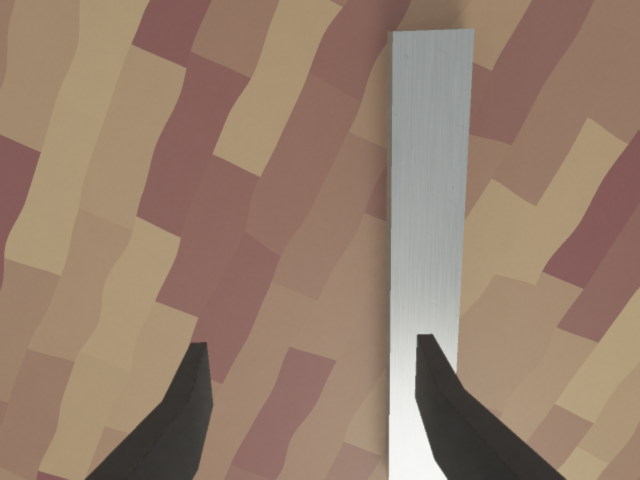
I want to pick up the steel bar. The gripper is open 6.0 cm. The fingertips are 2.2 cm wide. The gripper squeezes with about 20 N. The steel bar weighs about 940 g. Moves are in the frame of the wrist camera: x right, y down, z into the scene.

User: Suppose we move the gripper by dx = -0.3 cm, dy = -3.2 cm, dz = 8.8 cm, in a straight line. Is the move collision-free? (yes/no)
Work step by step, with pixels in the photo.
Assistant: Path of the gripper's tip: (313, 370) to (309, 254)
Height above the table: 11.7 cm to 2.4 cm
Nothing is in the way.
Answer: yes

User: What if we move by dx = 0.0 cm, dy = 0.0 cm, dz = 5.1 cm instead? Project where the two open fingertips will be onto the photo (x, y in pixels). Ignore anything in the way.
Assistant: (235, 343) and (393, 337)

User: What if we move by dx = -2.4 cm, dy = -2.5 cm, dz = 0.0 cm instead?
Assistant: (128, 289) and (334, 282)

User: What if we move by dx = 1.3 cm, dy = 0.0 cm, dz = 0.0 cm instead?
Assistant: (253, 374) and (458, 366)

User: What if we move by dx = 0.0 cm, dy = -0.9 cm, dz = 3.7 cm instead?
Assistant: (229, 325) and (398, 318)

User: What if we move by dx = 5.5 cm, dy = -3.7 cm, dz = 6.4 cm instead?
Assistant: (376, 245) and (524, 240)

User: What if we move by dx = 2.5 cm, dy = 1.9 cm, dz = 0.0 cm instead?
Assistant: (296, 439) and (501, 431)

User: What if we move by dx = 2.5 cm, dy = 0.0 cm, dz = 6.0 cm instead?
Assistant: (302, 339) and (453, 333)
